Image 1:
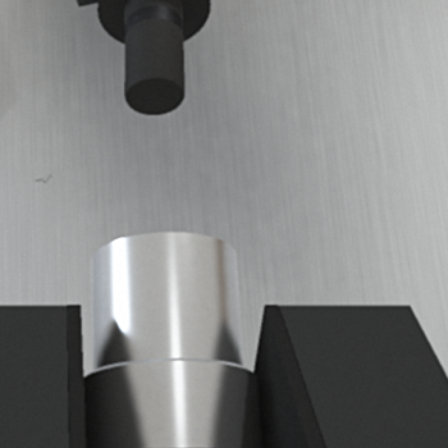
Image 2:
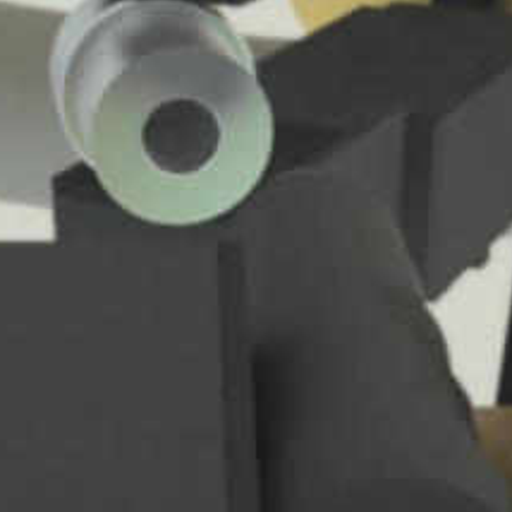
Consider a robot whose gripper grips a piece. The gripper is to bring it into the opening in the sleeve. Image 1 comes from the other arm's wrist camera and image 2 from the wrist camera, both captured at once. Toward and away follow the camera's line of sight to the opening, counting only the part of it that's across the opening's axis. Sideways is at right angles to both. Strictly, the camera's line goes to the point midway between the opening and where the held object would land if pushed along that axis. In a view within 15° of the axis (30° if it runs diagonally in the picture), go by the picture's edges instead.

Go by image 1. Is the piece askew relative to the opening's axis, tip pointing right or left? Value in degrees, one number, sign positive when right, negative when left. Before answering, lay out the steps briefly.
Tip at (154, 97)
10 mm back along its center line: (154, 30)
If it were straight, that would be at (151, 22)
The difference has a component of 1.7 px right
At about 8.46 px/mm, that's 1.7 / 8.46 = 0.2 mm
Its back end leans asin(0.2 / 10) = 1° that way, so its tip points left
Answer: -1

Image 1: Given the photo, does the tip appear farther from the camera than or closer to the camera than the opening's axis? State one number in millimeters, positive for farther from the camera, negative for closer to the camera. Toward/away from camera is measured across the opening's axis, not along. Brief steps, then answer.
Image 1: tip at (154, 97), opening at (163, 259)
Image 2: tip at (300, 208), opening at (181, 136)
Let g be the gap along the axis, d the offset away from image 1's camera, and s the offset to the right in image 1
s ≈ -0.3 mm
In image 1 it looks 18.7 mm out along the axis: 0.94 g - 0.35 d = 18.7
In image 2 it looks 5.8 mm across the axis (right is positive): -0.83 d + 0.56 s = 5.8
Solving: g = 17.2 mm, d = -7.2 mm
Answer: -7.2

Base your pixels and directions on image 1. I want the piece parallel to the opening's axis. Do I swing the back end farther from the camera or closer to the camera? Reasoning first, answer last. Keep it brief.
Tip at (154, 97)
10 mm back along its center line: (154, 30)
If it were straight, that would be at (151, 22)
The difference has a component of 7.6 px farther from the camera
At about 4.95 px/mm, that's 7.6 / 4.95 = 1.5 mm
Its back end leans asin(1.5 / 10) = 9° that way, so its tip points closer to the camera
Answer: Closer

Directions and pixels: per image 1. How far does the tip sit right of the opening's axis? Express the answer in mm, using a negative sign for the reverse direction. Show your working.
Tip at (154, 97), opening at (163, 259)
Gap along the axis ≈ 17.2 mm
Pushed straight in, it lands at (159, 236)
Its miss has a component of 2.6 px left
Scale that way ≈ 8.91 px/mm
Offset = 2.6 / 8.91 = 0.3 mm
Answer: -0.3
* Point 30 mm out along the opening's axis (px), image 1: (154, 37)
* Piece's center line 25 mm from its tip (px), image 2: (327, 317)
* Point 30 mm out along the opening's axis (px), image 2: (245, 254)
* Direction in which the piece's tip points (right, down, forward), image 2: [0.01, -0.32, 0.95]
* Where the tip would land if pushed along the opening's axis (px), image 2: (258, 145)
